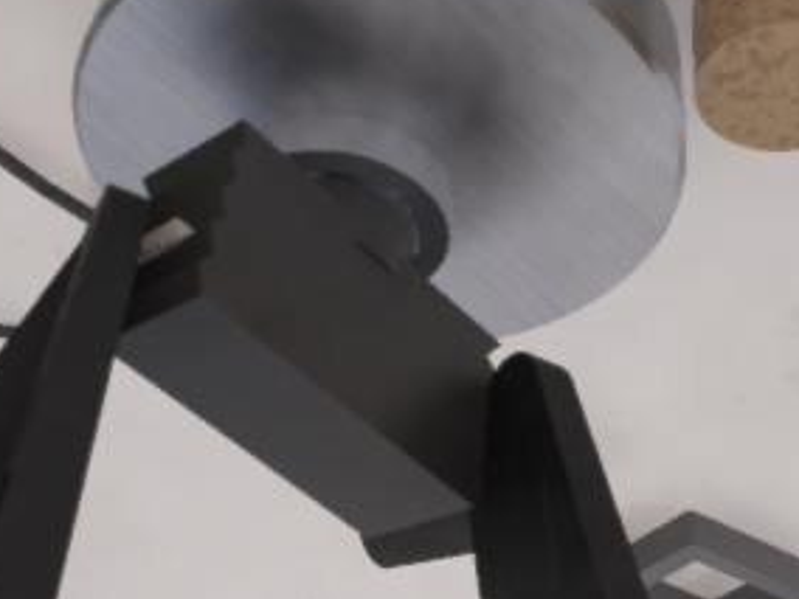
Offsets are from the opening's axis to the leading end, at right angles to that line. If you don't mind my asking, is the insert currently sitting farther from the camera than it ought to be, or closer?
closer
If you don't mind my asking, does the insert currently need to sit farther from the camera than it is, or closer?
farther
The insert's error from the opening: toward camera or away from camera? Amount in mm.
Toward camera, 1.0 mm.
